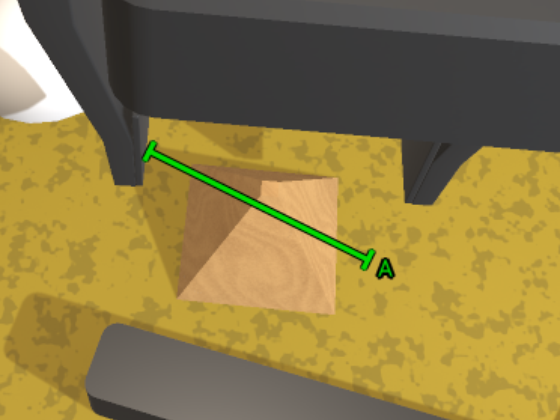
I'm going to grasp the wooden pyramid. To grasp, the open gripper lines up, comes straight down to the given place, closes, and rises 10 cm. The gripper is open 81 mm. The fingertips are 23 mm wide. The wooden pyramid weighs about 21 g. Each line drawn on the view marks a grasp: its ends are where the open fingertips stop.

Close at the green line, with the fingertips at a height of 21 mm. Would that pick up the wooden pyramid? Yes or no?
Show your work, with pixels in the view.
Open fingertips: (149, 151) and (367, 259)
Way in: clear.
The fingers overlap it by 13 mm from their tips.
They meet a corner or a slope.
That's too steep for friction to hold.
Answer: No
